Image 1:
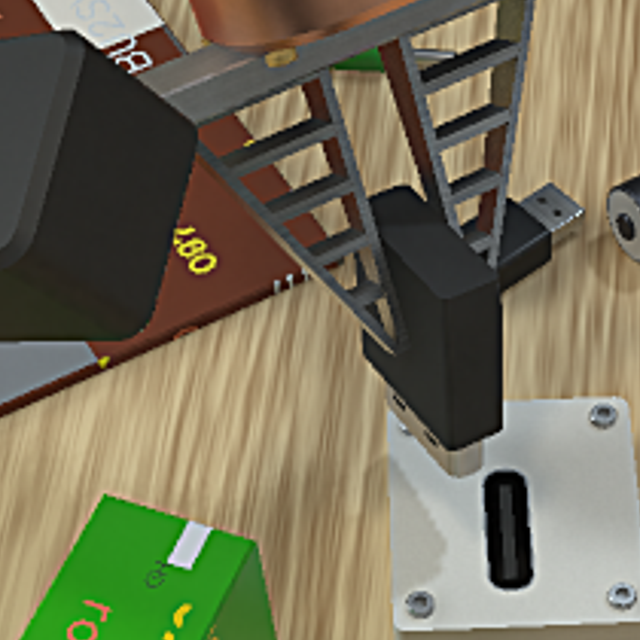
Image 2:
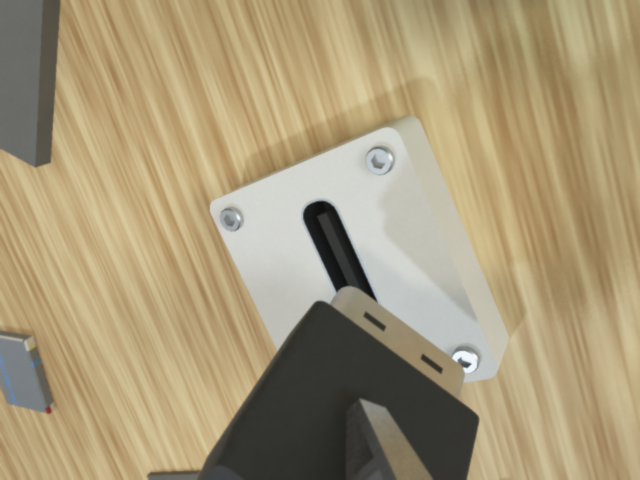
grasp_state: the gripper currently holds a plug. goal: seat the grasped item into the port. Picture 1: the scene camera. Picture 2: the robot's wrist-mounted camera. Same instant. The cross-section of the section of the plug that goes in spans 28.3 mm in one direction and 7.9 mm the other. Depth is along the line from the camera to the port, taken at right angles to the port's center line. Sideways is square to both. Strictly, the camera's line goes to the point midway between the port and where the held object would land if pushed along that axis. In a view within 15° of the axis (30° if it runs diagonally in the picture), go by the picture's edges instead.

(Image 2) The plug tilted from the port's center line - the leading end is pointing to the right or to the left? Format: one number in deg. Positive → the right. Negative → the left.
-8
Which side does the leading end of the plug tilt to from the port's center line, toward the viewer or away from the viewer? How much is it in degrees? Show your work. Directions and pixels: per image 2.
Leading end at [398, 337]
30 mm back along its center line: [345, 461]
If it were straight, that would be at [330, 437]
The difference has a component of 9.7 px away from the viewer
At about 4.86 px/mm, that's 9.7 / 4.86 = 2.0 mm
Its tail end leans asin(2.0 / 30) = 4° that way, so its leading end points toward the viewer
Final answer: toward, 4°
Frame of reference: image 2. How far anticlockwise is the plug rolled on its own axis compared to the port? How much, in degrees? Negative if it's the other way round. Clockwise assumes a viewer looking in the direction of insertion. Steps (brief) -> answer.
Across its leading end, its midline runs from [337, 292] to [459, 383]
Matched to the port, that would run from [364, 275] to [430, 395]
So it's rolled about 29° anticlockwise
Final answer: 29
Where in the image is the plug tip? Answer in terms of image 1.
[433, 432]
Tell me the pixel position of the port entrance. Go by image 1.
[507, 528]
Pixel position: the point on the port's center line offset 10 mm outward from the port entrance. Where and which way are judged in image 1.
[508, 499]
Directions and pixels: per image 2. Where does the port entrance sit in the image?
[341, 263]
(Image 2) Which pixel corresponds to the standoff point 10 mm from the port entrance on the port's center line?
[321, 282]
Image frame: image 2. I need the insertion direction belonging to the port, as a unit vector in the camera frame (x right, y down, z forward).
[0.43, -0.35, 0.83]
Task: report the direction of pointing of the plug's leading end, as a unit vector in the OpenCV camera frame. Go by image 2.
[0.36, -0.48, 0.80]
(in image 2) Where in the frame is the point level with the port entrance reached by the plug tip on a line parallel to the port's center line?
[422, 301]
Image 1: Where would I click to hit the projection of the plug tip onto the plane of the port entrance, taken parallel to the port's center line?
[435, 479]
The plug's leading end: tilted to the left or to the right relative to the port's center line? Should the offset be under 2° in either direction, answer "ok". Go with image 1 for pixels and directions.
ok
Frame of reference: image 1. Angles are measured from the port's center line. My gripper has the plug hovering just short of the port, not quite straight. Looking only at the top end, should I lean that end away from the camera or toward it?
Toward the camera.
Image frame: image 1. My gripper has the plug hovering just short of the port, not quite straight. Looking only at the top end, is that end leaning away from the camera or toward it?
Away from the camera.
